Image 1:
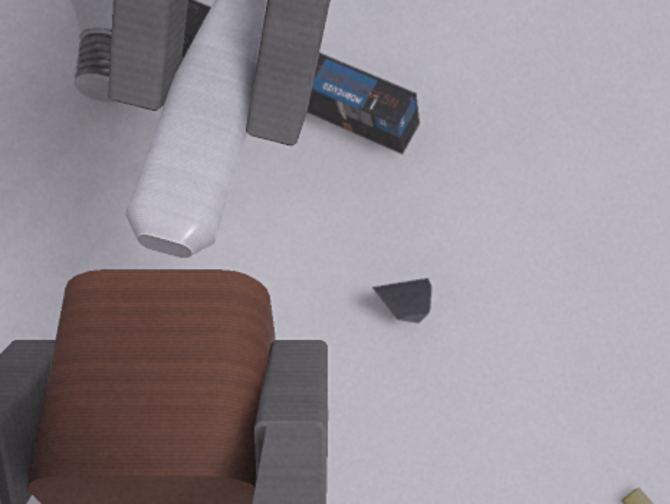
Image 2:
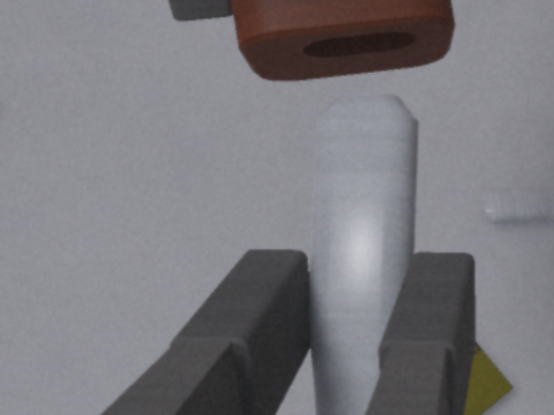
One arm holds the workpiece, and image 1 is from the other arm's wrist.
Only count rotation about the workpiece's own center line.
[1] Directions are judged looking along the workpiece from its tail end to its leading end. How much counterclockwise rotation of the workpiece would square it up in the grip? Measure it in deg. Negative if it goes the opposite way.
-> -3
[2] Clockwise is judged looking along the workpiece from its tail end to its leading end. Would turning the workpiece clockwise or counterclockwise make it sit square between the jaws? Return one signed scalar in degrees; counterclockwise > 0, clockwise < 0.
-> -3
